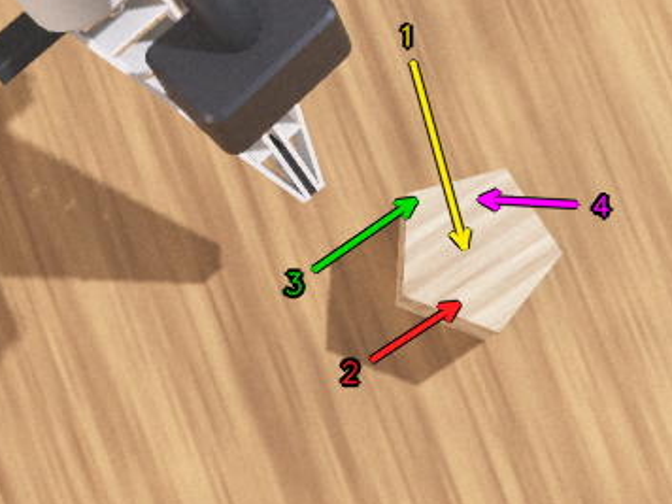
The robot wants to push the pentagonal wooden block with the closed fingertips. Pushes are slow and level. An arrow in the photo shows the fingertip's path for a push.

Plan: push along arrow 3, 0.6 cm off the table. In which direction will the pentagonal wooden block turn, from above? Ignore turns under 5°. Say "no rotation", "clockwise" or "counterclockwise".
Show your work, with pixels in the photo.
The push goes from (315, 269) to (413, 200).
In the photo, it goes mostly right.
The center of mass is at (469, 255). Projected to the push's height, it's at (465, 259).
The push's line passes above the center of mass.
Pushing right, above the center of mass, turns it clockwise.
Answer: clockwise
